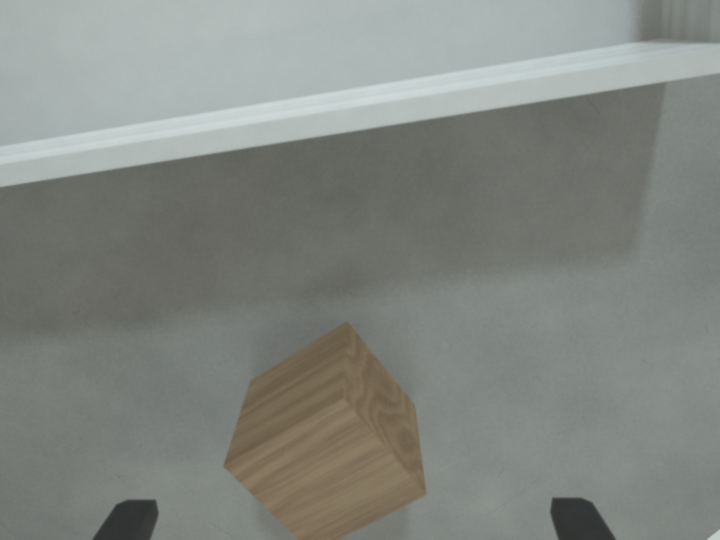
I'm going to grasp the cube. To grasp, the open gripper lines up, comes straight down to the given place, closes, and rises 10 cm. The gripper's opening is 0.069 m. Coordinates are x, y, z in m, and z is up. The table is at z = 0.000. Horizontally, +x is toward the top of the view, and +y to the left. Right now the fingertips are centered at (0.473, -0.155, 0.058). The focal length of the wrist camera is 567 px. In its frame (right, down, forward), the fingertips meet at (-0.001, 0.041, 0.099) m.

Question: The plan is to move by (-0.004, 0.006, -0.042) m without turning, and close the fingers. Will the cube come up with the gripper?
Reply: No.

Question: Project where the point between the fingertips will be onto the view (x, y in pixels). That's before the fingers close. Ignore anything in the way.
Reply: (334, 381)

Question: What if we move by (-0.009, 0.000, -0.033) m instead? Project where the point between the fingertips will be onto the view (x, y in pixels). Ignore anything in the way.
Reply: (354, 425)

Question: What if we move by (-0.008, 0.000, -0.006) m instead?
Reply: (354, 511)

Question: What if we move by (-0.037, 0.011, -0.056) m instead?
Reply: (318, 449)

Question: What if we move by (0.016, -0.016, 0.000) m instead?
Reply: (451, 434)
